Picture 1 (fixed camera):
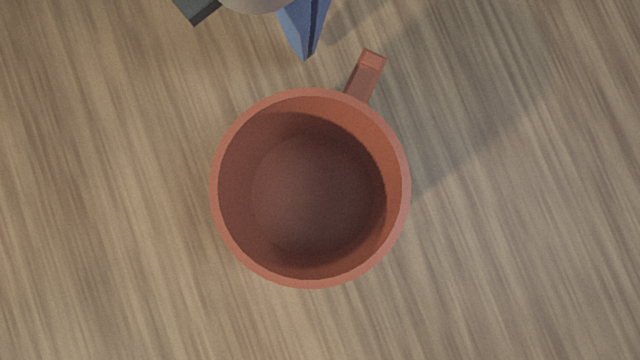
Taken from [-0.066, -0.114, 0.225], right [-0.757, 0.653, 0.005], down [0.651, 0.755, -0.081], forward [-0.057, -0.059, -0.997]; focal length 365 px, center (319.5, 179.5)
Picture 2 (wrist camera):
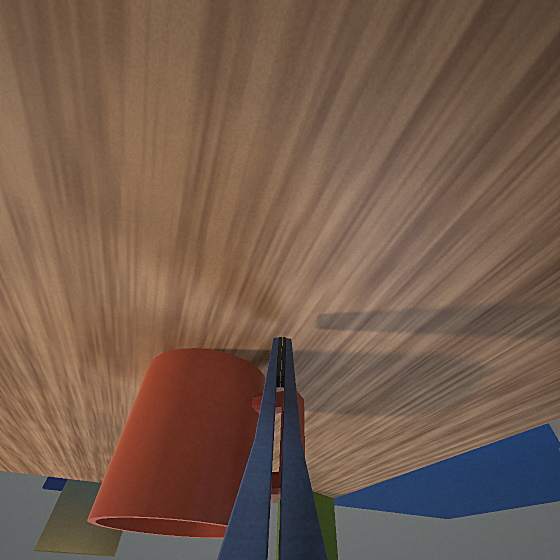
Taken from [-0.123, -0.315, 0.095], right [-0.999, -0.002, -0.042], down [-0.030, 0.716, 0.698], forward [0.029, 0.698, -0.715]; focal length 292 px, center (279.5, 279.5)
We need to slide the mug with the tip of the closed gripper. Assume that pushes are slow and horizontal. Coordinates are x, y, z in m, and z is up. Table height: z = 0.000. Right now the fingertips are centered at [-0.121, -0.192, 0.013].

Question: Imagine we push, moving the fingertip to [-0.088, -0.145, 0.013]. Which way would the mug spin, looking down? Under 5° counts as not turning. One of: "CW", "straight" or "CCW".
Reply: straight

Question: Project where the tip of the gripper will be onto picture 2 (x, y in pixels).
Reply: [228, 385]
